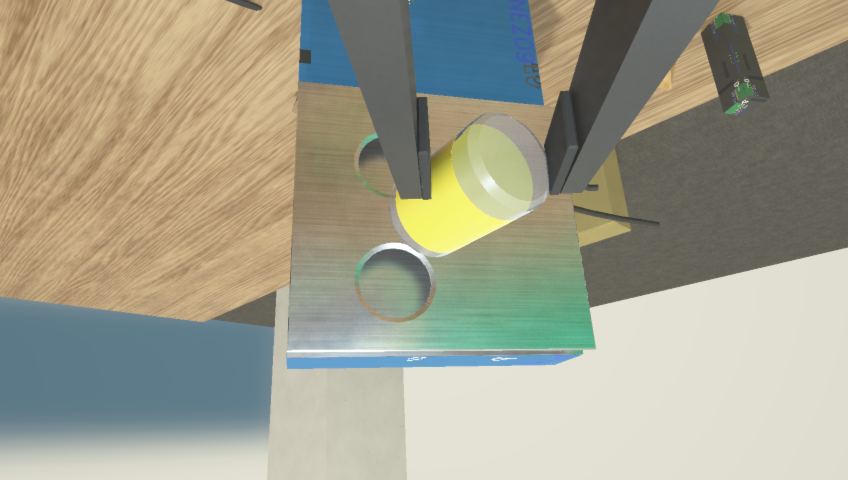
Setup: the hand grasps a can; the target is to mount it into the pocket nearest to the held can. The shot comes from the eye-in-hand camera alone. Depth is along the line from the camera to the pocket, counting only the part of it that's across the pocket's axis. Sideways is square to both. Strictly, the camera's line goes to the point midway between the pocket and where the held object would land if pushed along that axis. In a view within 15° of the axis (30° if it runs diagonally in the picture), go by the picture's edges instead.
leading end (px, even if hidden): [423, 216]
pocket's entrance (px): [396, 281]
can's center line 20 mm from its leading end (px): [462, 191]
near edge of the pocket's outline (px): [378, 312]
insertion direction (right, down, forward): [-0.22, 0.36, 0.90]
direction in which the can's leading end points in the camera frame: [-0.55, 0.32, 0.77]
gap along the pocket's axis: 61 mm
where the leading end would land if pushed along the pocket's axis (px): [390, 276]
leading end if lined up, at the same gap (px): [430, 223]
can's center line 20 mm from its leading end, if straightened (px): [439, 187]

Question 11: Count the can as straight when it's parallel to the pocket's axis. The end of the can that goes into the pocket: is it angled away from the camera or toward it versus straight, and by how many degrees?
Toward the camera, 9.9°

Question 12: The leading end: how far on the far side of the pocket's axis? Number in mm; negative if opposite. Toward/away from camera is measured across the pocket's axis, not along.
1

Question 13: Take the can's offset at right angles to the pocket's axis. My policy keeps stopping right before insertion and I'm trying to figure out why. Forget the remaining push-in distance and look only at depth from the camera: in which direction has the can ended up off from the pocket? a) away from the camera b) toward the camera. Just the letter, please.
a
